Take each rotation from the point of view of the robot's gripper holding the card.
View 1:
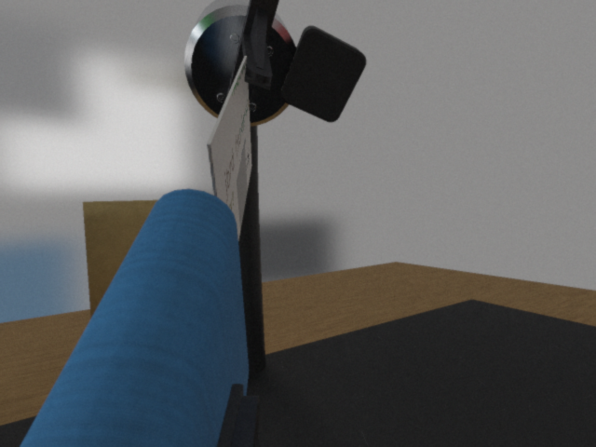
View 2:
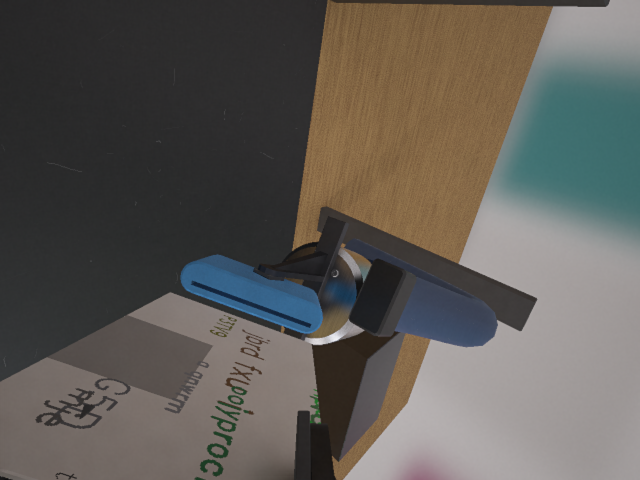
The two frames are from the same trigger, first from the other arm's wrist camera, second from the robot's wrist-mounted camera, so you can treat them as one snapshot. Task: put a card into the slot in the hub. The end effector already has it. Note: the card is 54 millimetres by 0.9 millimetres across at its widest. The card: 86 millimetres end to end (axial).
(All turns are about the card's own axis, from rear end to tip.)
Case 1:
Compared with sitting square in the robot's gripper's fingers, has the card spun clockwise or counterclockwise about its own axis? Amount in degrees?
18 degrees clockwise

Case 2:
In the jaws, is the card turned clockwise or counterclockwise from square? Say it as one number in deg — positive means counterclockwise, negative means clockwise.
-18

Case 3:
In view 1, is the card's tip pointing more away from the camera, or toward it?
toward
